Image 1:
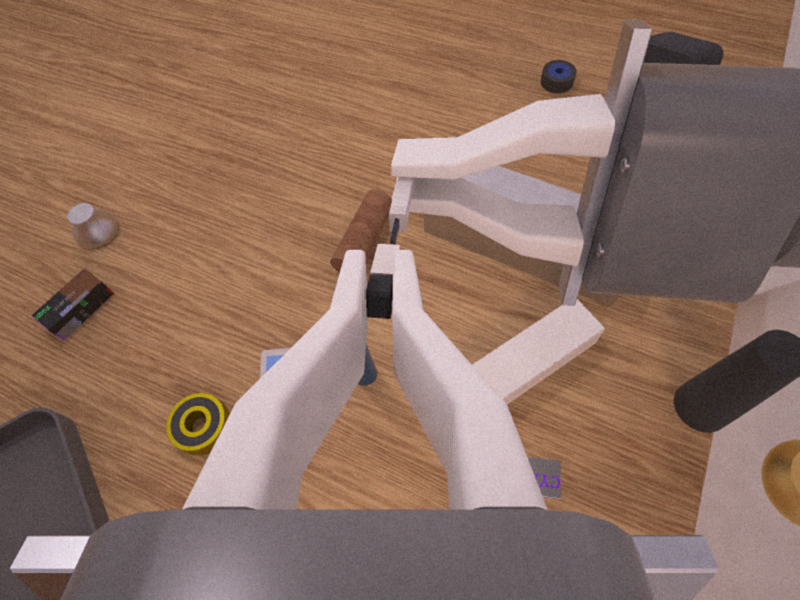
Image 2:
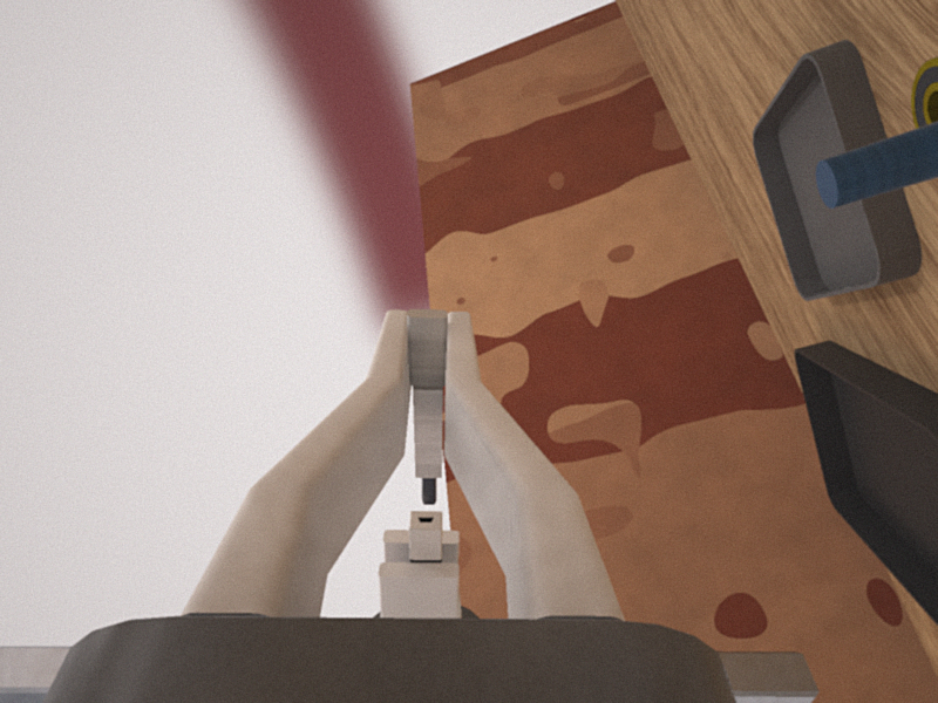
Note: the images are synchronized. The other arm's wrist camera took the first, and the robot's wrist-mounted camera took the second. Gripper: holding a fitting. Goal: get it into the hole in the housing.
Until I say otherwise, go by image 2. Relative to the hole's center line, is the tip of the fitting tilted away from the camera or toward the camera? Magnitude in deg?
0°

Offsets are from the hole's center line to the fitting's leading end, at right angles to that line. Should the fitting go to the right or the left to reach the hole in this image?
The left

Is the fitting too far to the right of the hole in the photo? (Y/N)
Y
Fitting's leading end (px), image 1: (392, 245)
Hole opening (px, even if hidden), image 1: (389, 256)
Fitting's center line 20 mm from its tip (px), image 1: (399, 213)
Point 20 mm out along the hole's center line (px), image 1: (396, 222)
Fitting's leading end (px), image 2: (429, 502)
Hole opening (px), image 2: (425, 519)
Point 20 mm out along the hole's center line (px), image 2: (425, 473)
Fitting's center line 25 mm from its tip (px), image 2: (428, 440)
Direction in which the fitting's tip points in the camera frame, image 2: [-0.03, 0.79, 0.62]
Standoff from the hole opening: 8 mm
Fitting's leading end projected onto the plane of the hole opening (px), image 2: (429, 519)
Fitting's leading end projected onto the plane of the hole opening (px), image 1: (389, 259)

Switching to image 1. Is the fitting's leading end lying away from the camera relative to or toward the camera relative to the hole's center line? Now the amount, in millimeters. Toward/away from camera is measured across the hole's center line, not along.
1 mm away

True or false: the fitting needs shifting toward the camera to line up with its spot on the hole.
True
